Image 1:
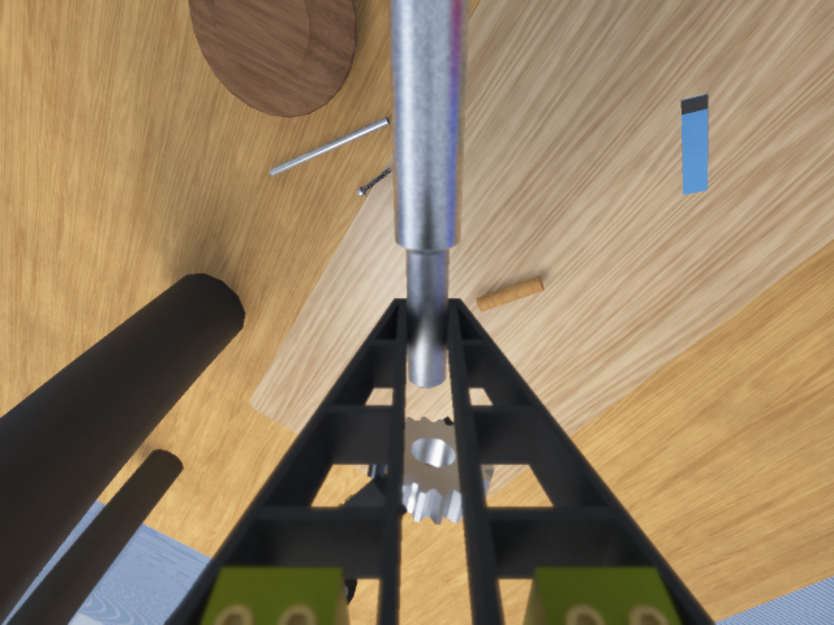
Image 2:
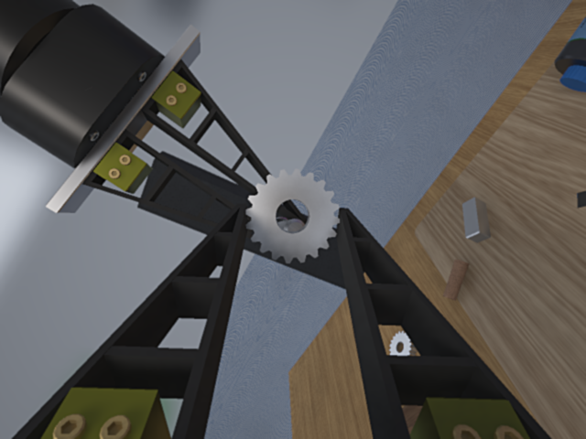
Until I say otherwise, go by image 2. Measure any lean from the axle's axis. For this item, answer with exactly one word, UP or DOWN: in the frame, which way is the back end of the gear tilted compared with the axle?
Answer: DOWN
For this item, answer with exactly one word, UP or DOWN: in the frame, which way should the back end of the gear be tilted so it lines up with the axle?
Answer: UP
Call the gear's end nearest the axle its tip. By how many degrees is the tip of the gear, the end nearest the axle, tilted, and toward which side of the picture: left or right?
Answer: 10° to the right
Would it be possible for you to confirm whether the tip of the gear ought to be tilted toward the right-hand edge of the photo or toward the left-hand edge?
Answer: It ought to be tilted toward the left-hand edge.
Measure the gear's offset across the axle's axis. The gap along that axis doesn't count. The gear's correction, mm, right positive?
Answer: 6.2 mm
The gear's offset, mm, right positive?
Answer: -6.2 mm
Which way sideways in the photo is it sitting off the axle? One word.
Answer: left
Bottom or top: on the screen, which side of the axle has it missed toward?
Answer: top
